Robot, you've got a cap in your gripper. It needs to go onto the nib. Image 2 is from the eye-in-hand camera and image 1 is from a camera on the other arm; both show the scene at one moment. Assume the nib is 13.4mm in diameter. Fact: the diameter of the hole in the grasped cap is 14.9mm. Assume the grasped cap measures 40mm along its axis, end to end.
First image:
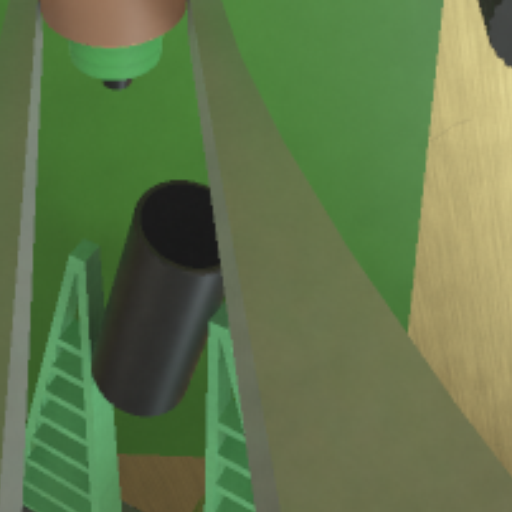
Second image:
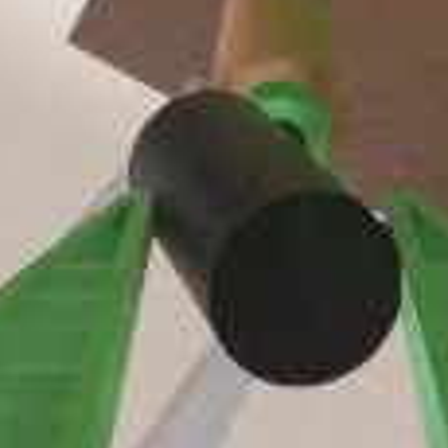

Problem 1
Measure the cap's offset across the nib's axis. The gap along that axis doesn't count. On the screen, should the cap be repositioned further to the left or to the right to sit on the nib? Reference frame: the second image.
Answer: It should be repositioned further to the right.
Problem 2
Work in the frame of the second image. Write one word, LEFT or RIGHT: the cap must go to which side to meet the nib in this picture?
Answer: RIGHT
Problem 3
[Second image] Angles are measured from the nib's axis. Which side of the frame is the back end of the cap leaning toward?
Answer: Right
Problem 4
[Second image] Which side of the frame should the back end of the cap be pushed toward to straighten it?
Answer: Left
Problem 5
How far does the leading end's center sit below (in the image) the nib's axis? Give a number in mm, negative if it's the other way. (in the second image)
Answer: -5.9
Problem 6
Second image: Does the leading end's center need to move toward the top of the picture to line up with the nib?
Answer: No
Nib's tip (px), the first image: (117, 80)
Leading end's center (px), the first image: (190, 224)
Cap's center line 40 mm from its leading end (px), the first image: (140, 367)
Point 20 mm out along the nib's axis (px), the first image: (122, 189)
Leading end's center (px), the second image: (206, 167)
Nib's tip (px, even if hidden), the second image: (278, 154)
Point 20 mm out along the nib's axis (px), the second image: (279, 200)
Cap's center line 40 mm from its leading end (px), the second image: (306, 288)
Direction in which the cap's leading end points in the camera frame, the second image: [-0.24, -0.13, 0.96]
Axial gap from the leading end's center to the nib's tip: 28.2 mm
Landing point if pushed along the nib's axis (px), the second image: (215, 107)
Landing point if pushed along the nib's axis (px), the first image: (189, 74)
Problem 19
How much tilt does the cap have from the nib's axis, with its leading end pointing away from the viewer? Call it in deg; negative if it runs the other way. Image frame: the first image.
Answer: -7
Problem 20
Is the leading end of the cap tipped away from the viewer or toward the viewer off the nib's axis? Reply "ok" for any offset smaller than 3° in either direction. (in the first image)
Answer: Toward
